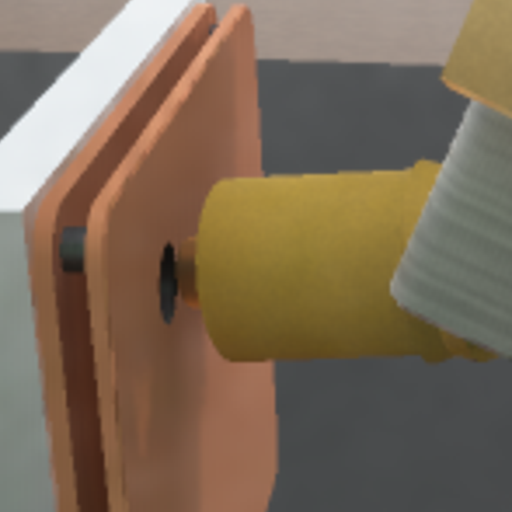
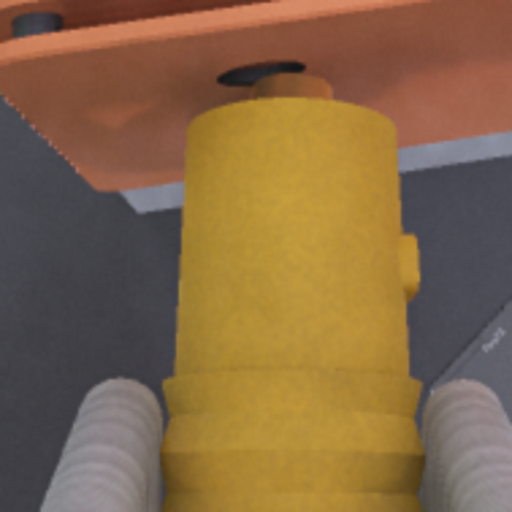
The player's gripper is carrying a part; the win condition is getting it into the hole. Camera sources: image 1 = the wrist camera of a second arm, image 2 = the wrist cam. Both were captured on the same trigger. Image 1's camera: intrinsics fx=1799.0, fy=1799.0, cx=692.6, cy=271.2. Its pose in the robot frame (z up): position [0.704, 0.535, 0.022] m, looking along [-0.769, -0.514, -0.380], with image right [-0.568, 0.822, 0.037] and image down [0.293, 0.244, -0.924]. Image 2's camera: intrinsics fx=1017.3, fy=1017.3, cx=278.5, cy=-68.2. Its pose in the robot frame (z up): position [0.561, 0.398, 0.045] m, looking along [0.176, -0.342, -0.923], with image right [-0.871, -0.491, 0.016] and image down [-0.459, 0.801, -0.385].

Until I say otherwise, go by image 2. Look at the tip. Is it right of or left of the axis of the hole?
Right
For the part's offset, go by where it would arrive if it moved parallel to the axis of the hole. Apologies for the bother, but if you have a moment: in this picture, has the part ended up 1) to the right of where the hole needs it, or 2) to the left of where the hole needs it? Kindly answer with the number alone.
1
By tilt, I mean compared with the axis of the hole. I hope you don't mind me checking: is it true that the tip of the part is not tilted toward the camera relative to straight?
Yes
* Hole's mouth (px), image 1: (168, 283)
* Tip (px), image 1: (190, 272)
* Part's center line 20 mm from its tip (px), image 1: (350, 265)
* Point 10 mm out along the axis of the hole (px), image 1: (253, 284)
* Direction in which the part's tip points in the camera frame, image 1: [-0.99, 0.04, 0.12]
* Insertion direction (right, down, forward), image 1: [-1.00, -0.01, -0.07]
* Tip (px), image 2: (291, 87)
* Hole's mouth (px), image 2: (261, 74)
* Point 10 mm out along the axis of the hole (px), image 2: (275, 165)
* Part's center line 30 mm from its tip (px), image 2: (291, 388)
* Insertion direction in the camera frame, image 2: [-0.15, -0.91, 0.38]
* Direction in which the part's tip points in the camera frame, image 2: [0.01, -0.87, 0.50]
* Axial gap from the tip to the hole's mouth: 2 mm
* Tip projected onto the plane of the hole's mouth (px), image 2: (288, 69)
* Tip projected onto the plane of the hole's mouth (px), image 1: (173, 272)
